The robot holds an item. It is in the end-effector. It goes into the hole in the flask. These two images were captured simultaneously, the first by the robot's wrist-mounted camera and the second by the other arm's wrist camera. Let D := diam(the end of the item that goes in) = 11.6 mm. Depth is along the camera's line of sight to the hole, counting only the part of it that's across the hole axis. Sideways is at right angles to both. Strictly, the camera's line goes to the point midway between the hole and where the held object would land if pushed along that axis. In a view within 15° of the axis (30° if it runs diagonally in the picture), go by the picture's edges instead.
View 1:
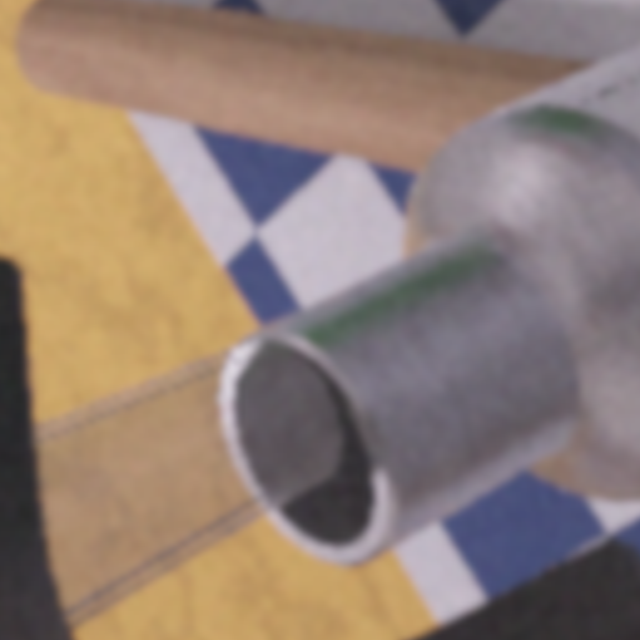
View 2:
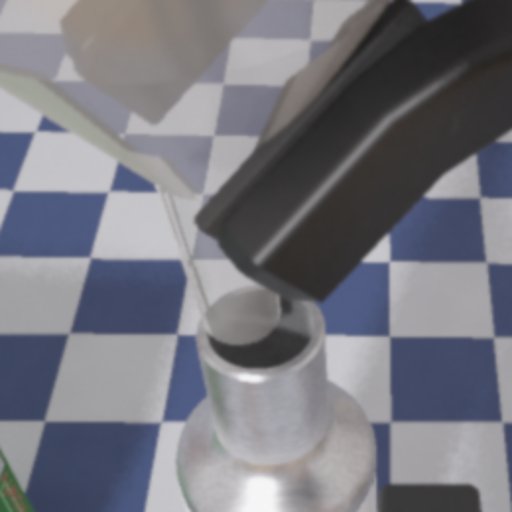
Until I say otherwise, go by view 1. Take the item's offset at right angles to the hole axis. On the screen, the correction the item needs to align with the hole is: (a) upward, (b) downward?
(b) downward
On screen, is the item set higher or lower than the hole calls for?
higher
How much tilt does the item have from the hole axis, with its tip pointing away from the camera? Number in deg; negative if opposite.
-3.0
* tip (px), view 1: (289, 407)
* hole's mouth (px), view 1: (301, 449)
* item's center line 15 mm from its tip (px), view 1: (104, 498)
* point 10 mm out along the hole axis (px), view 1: (186, 512)
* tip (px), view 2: (241, 314)
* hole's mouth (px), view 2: (260, 328)
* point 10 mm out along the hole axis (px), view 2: (253, 269)
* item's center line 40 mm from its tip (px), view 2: (181, 26)
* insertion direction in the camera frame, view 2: [-0.05, 0.65, 0.76]
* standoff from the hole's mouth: 0.4 mm
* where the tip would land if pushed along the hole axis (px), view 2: (242, 316)
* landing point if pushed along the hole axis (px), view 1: (294, 404)
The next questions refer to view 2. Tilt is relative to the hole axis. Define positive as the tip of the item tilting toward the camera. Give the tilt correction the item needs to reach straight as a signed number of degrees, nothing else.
2.5
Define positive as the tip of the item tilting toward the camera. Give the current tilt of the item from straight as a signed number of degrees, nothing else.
-2.5
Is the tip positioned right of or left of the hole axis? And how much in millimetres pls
left, 2.0 mm
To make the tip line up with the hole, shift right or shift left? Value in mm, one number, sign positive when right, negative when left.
+2.0
